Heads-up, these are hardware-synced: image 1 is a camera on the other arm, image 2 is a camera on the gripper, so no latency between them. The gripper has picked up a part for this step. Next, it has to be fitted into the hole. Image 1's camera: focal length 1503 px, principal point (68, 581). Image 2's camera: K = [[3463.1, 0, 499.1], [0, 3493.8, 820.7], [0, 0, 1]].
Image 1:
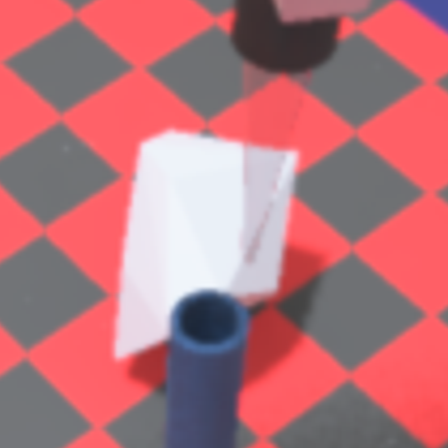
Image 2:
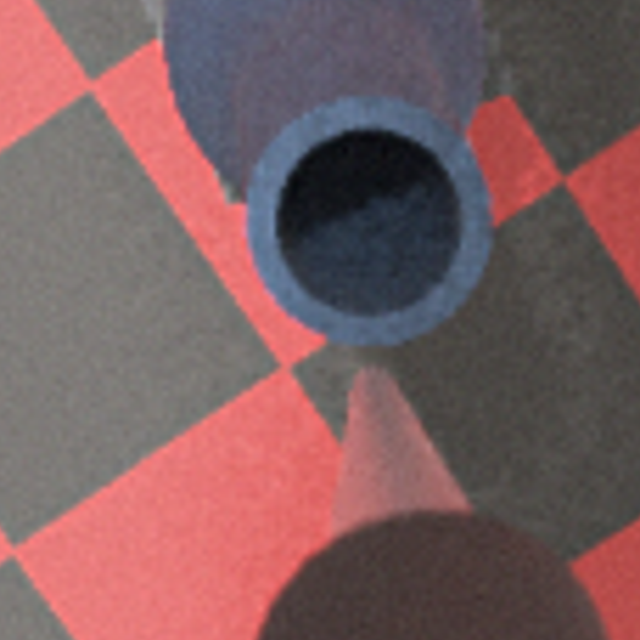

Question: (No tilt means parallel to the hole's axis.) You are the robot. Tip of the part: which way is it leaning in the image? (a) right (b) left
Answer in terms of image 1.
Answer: b

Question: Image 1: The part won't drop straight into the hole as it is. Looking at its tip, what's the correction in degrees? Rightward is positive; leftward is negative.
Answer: +3°

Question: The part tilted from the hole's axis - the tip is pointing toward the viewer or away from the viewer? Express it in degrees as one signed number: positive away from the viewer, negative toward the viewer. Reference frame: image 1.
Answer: -1

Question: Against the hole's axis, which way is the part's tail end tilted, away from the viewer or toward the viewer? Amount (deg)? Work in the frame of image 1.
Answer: away, 1°

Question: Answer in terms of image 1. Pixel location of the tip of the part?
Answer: (247, 259)

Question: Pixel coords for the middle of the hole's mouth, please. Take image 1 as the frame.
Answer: (209, 320)

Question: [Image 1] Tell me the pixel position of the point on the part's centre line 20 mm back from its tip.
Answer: (260, 177)

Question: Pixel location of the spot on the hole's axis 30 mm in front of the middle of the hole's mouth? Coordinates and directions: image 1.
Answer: (216, 208)

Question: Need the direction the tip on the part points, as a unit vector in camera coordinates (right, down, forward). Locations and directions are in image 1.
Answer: [-0.01, 0.48, 0.88]

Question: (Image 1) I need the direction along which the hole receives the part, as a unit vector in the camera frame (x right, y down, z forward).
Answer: [0.04, 0.48, 0.88]

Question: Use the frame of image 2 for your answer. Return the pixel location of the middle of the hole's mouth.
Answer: (368, 222)

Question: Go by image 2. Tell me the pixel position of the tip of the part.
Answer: (372, 384)

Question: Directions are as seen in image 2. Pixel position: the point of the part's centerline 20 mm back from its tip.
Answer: (393, 489)

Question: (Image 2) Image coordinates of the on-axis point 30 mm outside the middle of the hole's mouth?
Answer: (395, 325)

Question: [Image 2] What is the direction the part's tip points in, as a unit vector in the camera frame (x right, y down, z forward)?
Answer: [-0.09, -0.38, 0.92]

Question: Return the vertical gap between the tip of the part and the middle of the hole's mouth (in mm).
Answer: 17.1 mm

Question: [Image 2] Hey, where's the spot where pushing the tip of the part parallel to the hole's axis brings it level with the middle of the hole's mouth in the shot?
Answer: (359, 322)

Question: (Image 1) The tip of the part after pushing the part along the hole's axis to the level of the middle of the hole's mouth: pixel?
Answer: (241, 320)

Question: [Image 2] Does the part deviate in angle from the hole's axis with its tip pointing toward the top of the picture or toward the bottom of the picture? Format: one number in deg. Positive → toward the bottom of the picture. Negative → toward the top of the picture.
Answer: -3

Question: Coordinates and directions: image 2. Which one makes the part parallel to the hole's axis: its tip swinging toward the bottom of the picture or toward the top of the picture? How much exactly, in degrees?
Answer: down, 3°
